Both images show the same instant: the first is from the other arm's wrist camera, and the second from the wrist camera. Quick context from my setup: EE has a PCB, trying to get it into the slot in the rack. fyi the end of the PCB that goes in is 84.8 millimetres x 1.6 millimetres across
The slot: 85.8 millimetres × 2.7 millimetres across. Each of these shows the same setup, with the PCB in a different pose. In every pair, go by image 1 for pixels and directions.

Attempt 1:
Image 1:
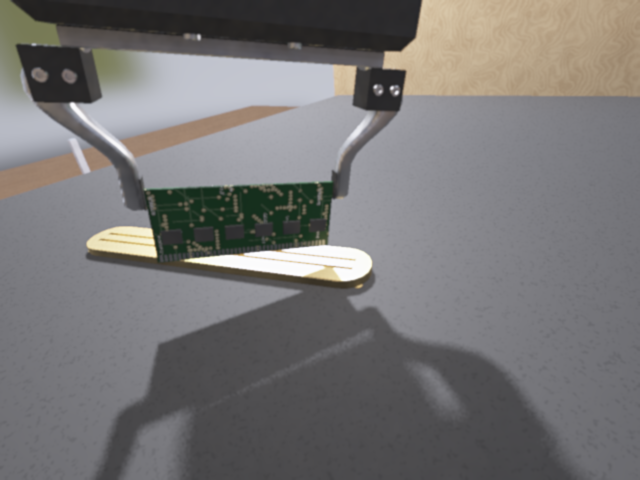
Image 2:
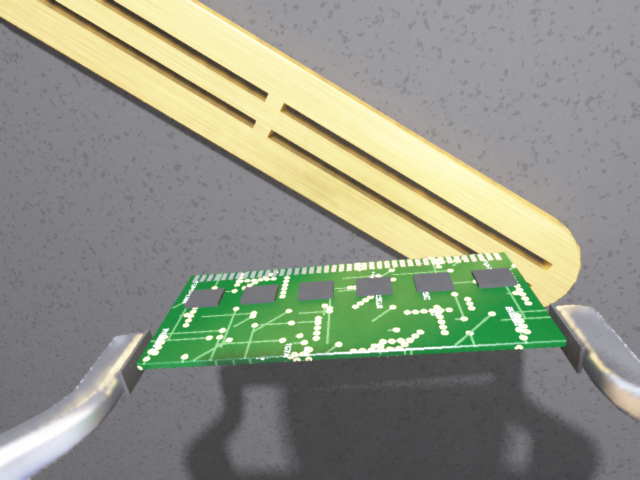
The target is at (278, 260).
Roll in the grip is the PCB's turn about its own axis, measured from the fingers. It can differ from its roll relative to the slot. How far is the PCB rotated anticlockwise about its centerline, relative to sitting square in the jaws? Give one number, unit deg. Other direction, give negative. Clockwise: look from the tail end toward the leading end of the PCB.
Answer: 0
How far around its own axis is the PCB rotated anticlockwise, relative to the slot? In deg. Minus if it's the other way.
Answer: +35

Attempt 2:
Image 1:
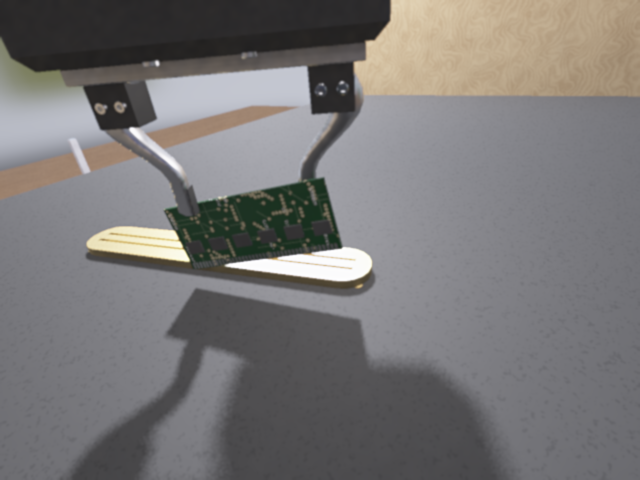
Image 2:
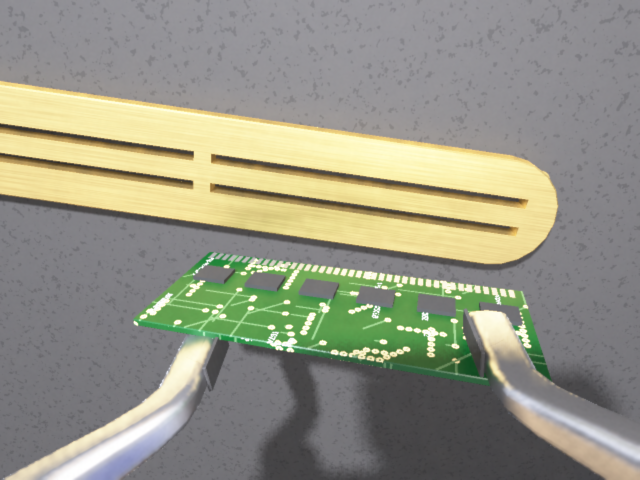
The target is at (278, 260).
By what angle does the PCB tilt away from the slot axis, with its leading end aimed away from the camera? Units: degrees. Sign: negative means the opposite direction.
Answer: -6
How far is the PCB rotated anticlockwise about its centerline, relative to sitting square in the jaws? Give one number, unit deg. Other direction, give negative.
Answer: -8
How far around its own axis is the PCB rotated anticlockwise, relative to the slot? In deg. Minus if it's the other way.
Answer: +7

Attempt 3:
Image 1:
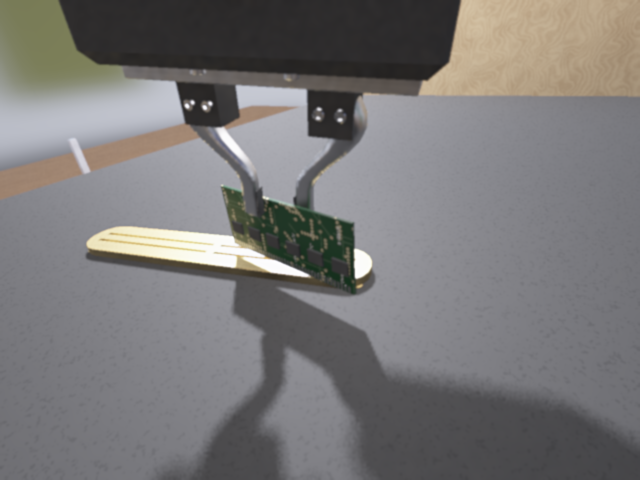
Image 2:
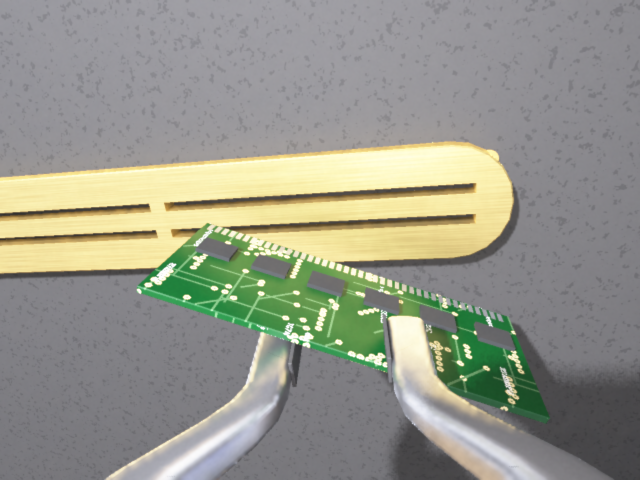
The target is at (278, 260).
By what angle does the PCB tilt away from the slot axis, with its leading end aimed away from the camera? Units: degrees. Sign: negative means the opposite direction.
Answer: 0
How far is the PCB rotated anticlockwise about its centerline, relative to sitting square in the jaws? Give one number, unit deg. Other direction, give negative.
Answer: -22
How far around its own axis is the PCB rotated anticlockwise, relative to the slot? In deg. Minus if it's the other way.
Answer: -21

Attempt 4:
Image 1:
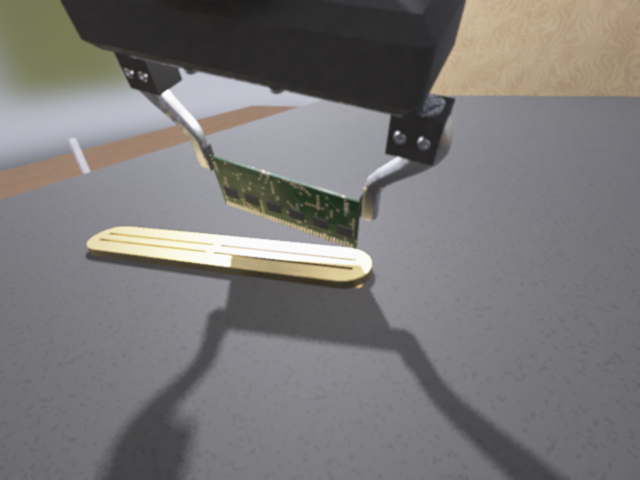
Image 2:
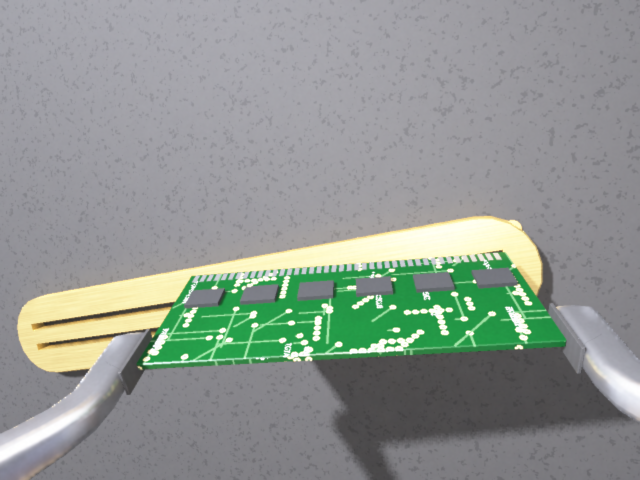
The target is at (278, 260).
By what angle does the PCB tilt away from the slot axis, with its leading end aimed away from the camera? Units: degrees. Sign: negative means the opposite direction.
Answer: +22
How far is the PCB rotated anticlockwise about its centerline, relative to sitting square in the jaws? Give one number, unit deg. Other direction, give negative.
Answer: 0
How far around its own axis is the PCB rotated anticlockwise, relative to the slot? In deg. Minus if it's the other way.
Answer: -9

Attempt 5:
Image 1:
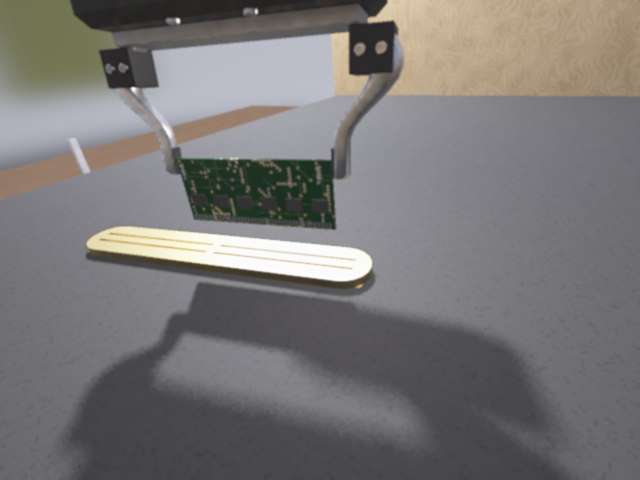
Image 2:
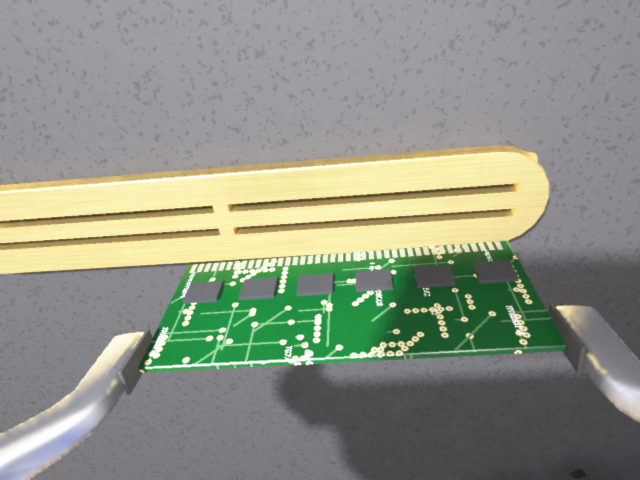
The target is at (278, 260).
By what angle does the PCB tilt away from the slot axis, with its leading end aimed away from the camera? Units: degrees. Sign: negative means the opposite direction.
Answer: 0
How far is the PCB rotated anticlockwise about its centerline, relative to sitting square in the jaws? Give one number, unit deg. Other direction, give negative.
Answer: 0
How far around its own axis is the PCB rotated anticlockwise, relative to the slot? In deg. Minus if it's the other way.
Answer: +1

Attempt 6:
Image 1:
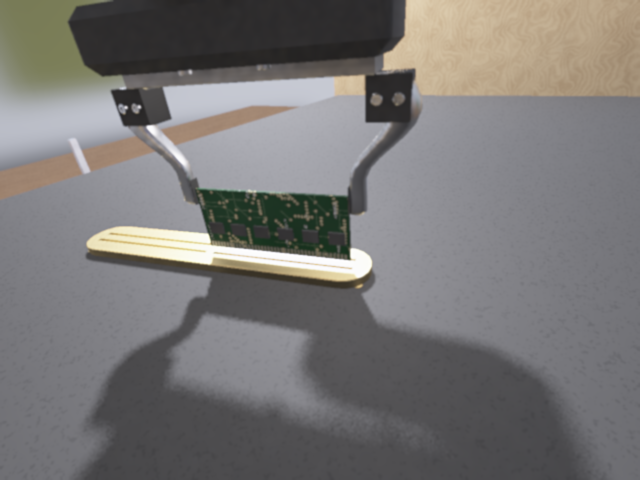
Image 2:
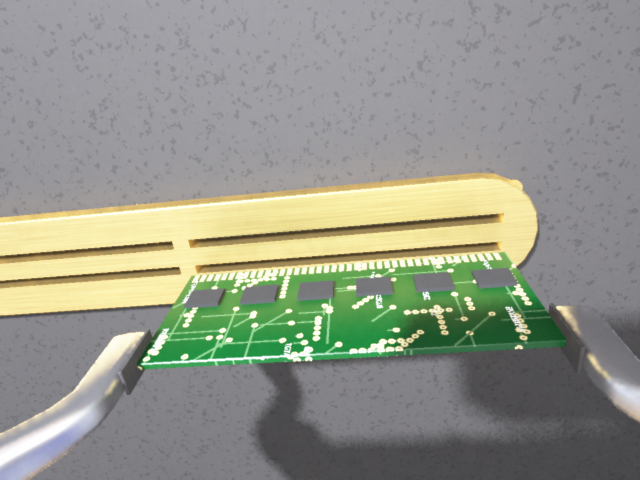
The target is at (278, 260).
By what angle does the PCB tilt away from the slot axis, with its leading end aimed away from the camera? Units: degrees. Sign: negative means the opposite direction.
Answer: 0
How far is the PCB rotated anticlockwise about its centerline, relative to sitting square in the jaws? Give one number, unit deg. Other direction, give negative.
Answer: 0
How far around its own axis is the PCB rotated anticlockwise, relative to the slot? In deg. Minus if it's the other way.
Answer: 0
